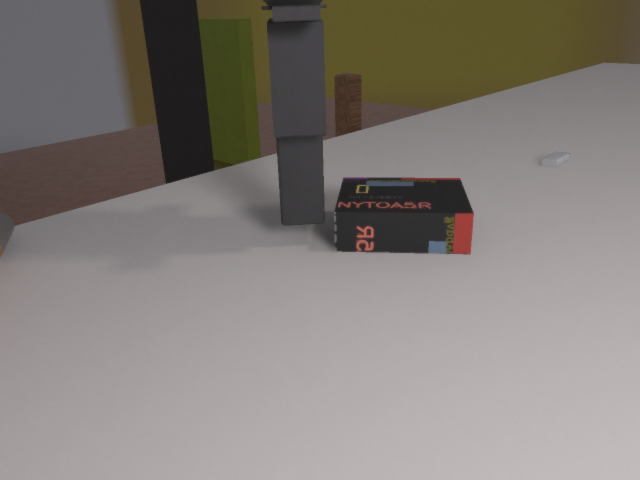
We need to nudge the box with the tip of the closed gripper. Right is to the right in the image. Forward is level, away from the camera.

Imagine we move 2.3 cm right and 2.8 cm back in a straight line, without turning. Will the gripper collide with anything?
Yes
